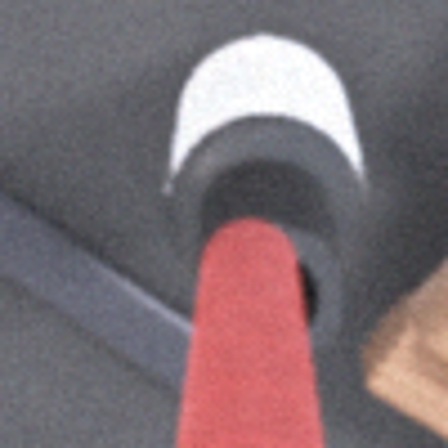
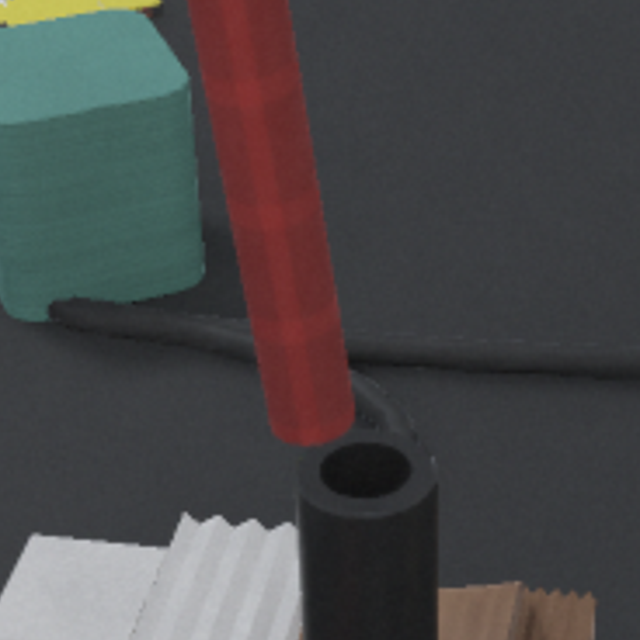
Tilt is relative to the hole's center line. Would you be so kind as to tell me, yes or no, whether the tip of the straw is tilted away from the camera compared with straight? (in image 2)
Yes

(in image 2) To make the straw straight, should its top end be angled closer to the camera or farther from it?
It should be angled farther from the camera.

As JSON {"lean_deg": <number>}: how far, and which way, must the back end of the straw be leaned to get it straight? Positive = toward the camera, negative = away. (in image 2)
{"lean_deg": -2}

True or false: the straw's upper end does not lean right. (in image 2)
true

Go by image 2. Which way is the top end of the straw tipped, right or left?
It's tipped left.

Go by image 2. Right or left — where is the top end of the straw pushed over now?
It is pushed over to the left.

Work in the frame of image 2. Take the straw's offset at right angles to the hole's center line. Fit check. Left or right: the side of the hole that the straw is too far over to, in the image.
Left

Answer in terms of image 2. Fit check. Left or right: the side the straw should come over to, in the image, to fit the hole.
Right

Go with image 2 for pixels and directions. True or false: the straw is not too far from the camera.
True

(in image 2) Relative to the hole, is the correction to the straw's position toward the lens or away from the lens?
Away from the lens

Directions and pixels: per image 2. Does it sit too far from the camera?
No.
